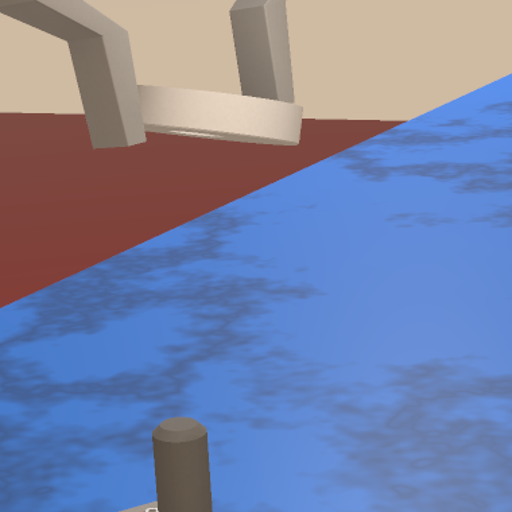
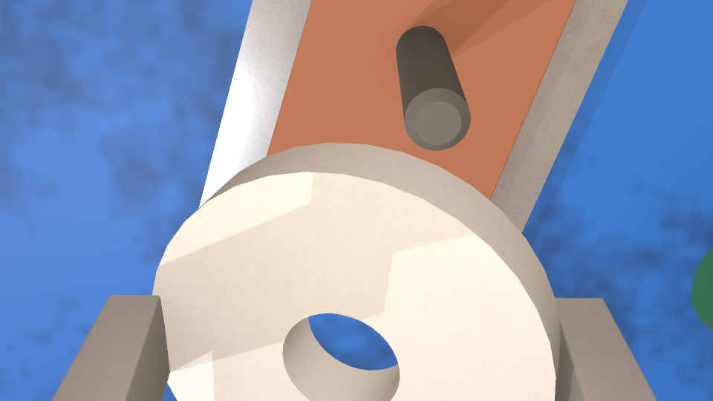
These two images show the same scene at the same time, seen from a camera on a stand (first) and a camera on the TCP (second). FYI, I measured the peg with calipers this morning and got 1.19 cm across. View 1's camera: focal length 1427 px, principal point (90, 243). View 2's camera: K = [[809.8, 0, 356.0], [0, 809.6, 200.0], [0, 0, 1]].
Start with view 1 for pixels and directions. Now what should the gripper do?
Tilt the held spacer's rear end 10.6° to the left and 11.7° toward the viewer, pivoting on its leading end. Shift the held spacer 8 mm to the left and 10 mm toward the viewer. Then push it straight on.
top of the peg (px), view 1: (178, 423)
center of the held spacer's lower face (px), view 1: (197, 134)
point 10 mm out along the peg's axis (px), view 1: (175, 380)
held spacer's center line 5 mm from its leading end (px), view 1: (200, 110)
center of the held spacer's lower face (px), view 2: (361, 323)
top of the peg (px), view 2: (438, 123)
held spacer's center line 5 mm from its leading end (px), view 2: (348, 349)
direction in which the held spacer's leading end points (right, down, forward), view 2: [0.28, -0.42, 0.86]
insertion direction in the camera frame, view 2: [0.01, -0.43, 0.90]
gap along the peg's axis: 61 mm
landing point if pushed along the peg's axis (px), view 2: (363, 129)
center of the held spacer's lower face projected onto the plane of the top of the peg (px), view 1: (215, 404)
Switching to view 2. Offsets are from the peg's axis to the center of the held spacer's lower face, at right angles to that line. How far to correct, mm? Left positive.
-13 mm
